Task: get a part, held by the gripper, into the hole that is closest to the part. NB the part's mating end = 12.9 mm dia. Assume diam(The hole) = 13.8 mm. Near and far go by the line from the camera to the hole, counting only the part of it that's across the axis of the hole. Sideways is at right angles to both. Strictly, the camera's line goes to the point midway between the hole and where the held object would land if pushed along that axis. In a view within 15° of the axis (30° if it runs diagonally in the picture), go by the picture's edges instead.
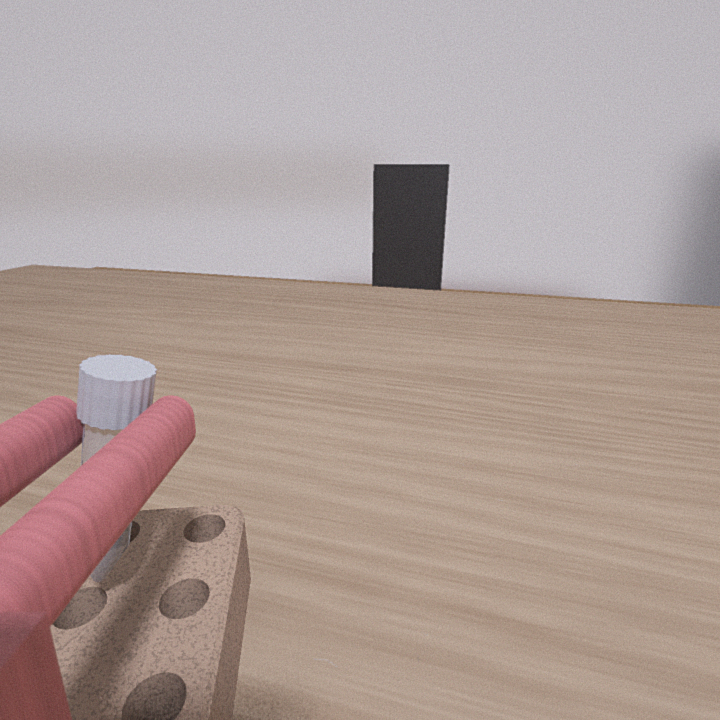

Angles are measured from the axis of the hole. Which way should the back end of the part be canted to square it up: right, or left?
It should be canted left.
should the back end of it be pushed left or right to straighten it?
left
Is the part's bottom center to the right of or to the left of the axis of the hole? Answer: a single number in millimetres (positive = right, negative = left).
6.1
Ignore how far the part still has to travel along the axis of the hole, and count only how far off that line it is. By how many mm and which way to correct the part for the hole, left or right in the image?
6.1 mm left
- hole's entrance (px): (79, 607)
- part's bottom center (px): (99, 577)
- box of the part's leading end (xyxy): [92, 573, 106, 582]
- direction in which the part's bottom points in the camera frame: [-0.24, 0.93, 0.29]
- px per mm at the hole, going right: 4.5
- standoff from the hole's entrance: 9.9 mm
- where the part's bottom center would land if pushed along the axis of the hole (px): (106, 603)
